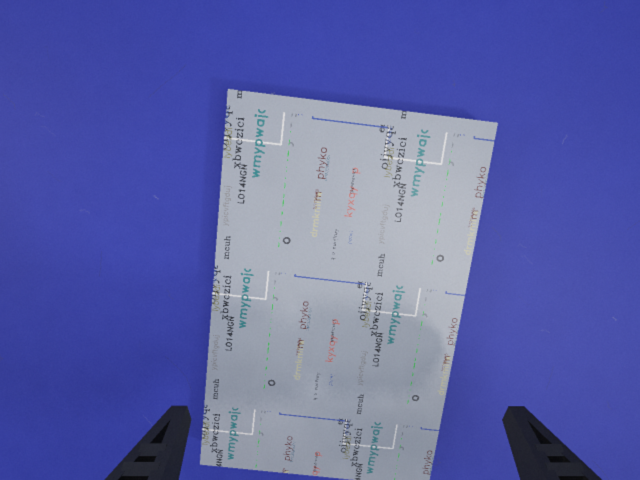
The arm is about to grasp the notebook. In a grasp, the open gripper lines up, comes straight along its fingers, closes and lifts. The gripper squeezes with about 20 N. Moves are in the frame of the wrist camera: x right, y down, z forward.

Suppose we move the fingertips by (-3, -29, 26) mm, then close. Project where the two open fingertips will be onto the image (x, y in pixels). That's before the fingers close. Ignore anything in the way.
(203, 304) and (465, 305)

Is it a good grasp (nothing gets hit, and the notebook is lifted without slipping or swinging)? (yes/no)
yes
